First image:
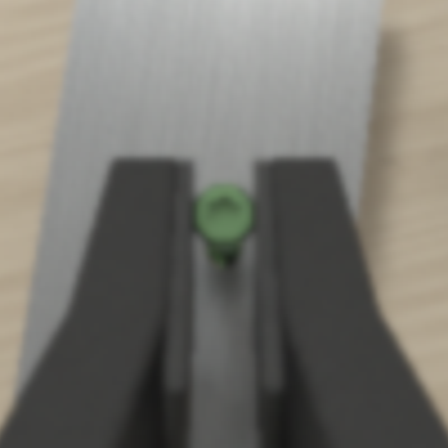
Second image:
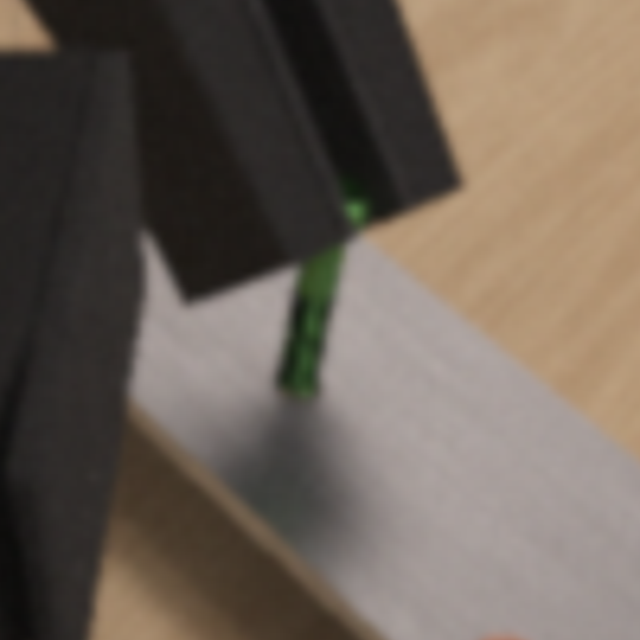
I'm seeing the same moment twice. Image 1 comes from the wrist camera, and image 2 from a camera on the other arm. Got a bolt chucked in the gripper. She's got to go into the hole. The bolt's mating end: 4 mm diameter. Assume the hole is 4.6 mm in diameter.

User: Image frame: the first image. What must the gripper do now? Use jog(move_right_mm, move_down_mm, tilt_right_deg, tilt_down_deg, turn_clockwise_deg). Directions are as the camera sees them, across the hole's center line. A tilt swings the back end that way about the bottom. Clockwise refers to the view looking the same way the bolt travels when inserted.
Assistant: jog(-0.1, -0.3, 0, 0, 0)
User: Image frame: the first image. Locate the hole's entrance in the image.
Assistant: x=223, y=247
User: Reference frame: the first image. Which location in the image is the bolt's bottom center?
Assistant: x=224, y=249
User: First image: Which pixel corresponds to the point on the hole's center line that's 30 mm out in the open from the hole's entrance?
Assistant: x=223, y=189
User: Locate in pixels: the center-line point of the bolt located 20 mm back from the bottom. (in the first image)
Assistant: x=224, y=214
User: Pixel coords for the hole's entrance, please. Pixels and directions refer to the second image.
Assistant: x=298, y=385
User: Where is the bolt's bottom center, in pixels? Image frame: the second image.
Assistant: x=296, y=382
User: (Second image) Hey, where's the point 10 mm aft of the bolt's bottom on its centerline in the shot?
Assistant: x=314, y=291
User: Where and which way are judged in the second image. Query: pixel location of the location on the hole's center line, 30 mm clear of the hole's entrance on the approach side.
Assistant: x=358, y=99
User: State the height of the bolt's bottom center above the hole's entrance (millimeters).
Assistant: 0.2 mm
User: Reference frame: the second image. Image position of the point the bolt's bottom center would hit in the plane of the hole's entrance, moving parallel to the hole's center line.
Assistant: x=295, y=383
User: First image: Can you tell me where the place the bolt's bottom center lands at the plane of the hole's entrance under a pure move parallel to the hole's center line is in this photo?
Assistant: x=224, y=250
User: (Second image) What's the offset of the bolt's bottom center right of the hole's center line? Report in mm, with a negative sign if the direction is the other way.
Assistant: -0.3
